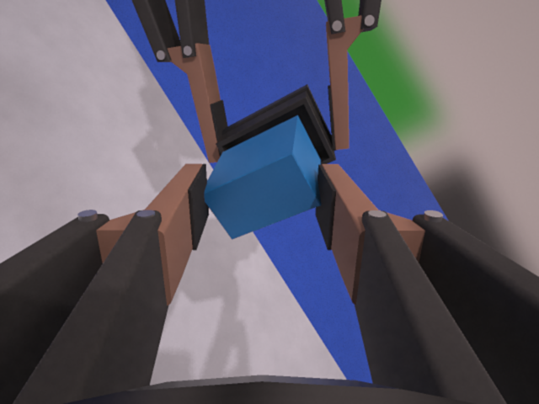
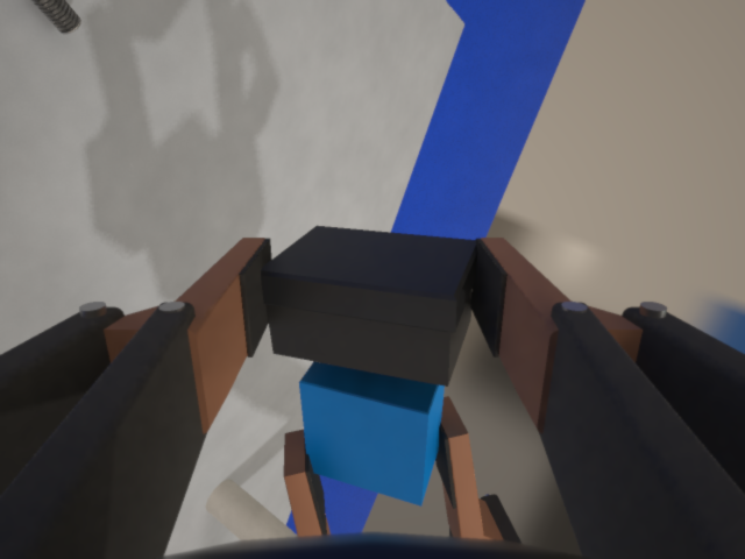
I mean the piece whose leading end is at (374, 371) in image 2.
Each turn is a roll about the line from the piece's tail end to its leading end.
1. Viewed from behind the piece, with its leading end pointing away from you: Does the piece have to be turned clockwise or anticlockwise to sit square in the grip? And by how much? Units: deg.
Clockwise, 30 degrees
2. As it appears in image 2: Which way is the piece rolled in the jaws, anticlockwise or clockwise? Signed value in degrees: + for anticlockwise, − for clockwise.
-30
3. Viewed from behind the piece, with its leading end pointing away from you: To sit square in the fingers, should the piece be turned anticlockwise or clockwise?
Clockwise
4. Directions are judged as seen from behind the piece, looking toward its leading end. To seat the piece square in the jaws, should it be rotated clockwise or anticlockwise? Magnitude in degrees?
Clockwise, 30 degrees
